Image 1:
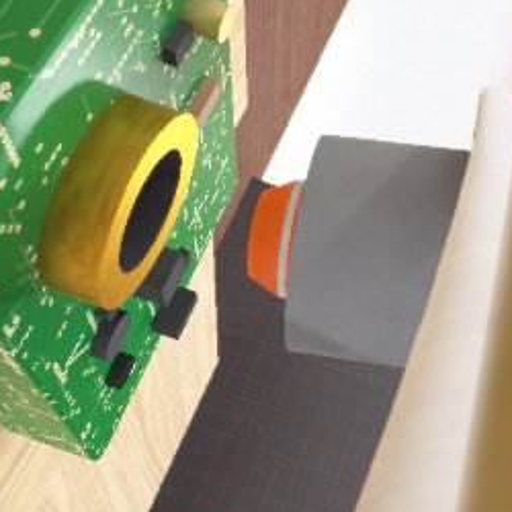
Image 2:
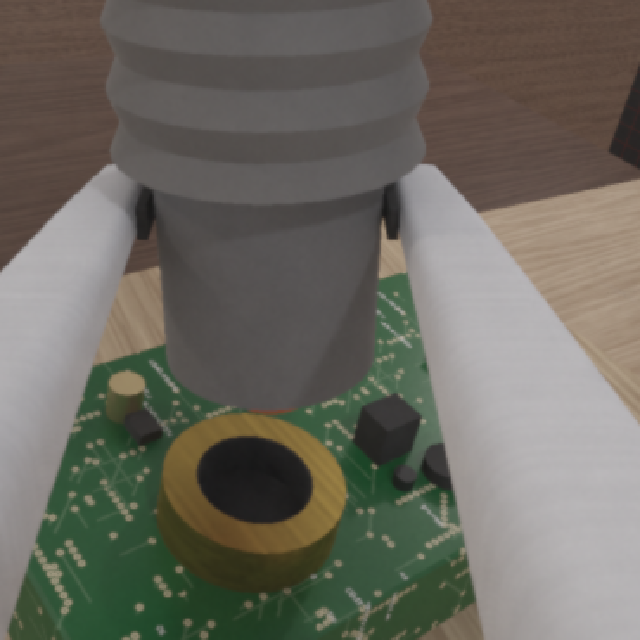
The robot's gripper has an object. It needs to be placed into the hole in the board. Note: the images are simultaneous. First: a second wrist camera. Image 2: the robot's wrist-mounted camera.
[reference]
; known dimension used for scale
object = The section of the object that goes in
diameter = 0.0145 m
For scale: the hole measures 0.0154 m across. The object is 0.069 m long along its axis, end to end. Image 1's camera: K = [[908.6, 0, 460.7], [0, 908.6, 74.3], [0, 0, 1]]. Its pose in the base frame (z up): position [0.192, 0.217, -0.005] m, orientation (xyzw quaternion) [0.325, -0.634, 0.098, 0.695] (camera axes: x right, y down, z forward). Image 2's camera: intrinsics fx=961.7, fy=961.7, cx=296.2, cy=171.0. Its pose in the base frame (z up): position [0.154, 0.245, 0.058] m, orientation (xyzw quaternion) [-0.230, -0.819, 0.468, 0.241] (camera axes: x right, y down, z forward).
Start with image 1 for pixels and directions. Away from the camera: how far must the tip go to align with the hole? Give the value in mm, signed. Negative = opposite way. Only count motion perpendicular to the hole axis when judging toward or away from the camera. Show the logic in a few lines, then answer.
Image 1: tip at [258, 233], hole at [151, 210]
Image 2: tip at [271, 389], hole at [255, 477]
Let g be the gap along the axis, d the offset away from image 1's camera, and s the offset downward in image 1
s ≈ -1.6 mm
In image 1 it looks 12.9 mm out along the axis: 0.96 g + 0.27 d = 12.9
In image 2 it looks 11.2 mm out along the axis: 0.72 g + 0.64 d - 0.28 s = 11.2
Solving: g = 12.7 mm, d = 2.5 mm
So: -2.5
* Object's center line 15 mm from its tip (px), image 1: [377, 249]
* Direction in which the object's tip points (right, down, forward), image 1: [-0.99, -0.13, -0.02]
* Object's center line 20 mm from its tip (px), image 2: [269, 252]
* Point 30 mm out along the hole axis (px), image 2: [295, 294]
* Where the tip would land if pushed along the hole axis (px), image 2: [256, 461]
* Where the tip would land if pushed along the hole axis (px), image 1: [162, 199]
